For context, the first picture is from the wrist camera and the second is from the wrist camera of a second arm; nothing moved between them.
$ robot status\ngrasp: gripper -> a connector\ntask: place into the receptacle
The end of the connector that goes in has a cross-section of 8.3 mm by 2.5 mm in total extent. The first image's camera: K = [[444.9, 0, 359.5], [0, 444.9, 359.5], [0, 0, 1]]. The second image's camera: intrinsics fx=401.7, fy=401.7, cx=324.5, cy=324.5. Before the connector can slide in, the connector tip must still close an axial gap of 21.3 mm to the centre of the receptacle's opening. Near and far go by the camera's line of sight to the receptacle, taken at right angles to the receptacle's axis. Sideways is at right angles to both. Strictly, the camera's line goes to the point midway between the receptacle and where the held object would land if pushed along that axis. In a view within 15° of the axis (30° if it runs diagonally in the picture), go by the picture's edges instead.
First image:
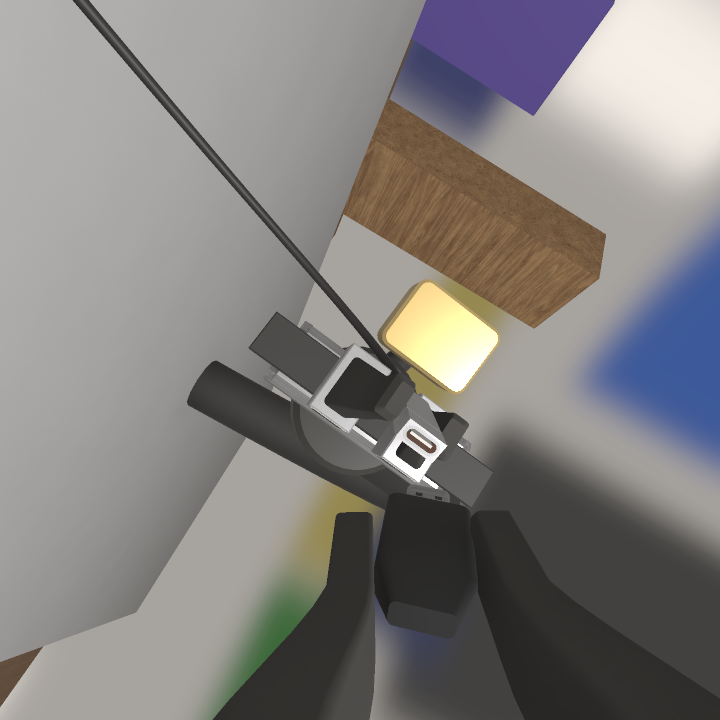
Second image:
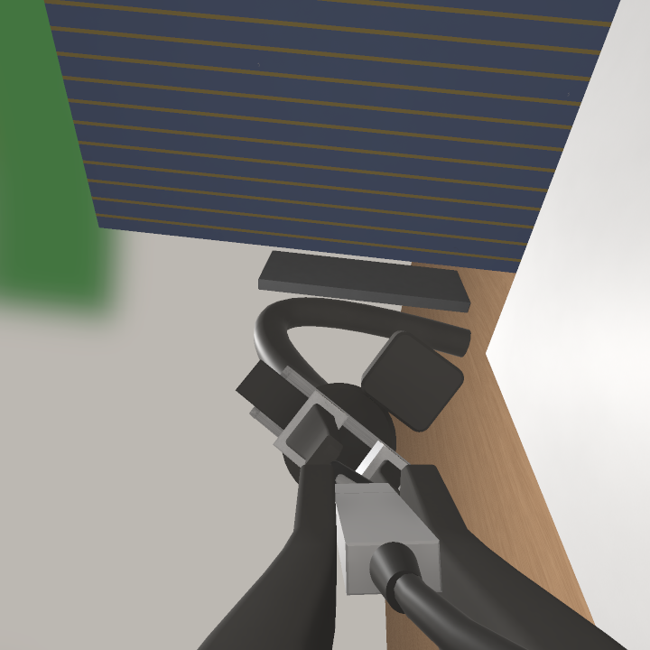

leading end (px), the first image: (428, 492)
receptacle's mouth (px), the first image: (421, 441)
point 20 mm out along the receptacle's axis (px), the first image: (434, 481)
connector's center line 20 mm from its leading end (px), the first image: (424, 564)
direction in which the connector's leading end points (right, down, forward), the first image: [0.17, -0.28, 0.94]
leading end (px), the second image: (350, 486)
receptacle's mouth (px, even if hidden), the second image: (360, 498)
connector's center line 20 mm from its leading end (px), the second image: (350, 482)
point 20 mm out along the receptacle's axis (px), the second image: (350, 478)
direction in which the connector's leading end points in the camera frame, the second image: [-0.06, -0.32, -0.95]
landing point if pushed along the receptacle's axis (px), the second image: (360, 509)
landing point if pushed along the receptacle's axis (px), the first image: (415, 447)
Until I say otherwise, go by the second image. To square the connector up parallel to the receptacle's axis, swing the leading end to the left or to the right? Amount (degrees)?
1° right
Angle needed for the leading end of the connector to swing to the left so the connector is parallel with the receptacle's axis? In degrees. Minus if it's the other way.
-1
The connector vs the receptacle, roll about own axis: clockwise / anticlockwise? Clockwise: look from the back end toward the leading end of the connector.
anticlockwise
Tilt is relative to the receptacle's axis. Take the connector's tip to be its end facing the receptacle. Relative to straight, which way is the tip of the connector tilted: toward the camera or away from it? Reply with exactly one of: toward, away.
toward
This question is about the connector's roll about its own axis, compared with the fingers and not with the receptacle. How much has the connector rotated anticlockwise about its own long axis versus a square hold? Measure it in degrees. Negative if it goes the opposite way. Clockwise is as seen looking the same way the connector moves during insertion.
-8
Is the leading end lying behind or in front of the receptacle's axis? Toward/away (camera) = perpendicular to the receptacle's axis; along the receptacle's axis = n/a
behind
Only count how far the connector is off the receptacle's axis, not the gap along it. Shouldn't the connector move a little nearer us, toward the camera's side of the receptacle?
Yes
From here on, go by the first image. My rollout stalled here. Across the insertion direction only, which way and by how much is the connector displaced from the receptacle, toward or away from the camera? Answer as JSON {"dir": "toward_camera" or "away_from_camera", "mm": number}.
{"dir": "away_from_camera", "mm": 1}
